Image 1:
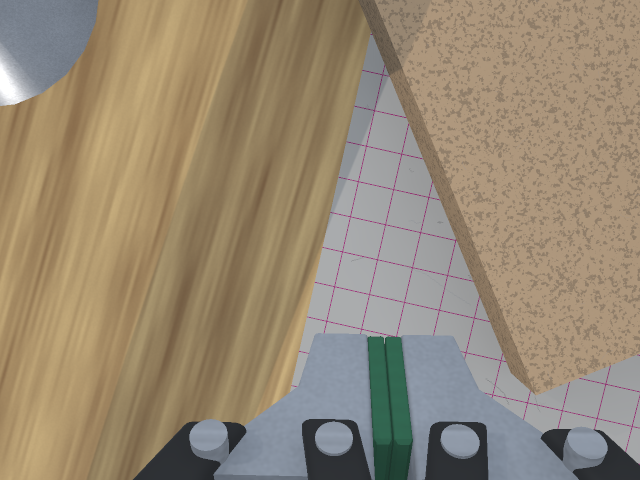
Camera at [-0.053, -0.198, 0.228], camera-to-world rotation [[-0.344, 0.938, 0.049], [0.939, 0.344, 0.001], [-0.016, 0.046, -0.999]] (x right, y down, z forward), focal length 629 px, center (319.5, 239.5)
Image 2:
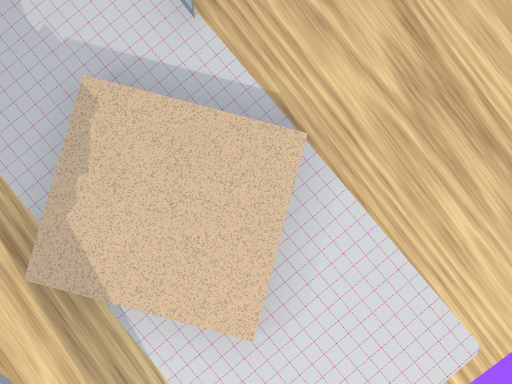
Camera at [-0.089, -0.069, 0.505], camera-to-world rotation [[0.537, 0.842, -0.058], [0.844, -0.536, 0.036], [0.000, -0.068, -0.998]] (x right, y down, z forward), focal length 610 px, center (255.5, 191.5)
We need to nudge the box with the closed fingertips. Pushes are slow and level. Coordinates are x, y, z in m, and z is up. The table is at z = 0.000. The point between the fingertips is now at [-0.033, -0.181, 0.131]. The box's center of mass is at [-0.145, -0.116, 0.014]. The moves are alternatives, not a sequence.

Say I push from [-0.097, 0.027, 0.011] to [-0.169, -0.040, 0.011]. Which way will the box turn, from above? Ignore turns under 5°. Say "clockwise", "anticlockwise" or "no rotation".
anticlockwise

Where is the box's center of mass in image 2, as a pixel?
[169, 206]

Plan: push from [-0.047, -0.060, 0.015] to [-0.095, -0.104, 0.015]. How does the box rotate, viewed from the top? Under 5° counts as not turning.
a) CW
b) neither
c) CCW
a

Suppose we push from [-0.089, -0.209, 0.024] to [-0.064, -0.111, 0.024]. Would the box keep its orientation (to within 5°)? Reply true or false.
false

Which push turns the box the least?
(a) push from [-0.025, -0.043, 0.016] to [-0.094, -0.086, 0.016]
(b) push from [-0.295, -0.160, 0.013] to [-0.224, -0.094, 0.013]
(a)

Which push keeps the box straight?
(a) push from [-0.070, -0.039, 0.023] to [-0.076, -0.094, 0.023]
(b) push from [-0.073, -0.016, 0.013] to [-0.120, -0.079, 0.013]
(b)
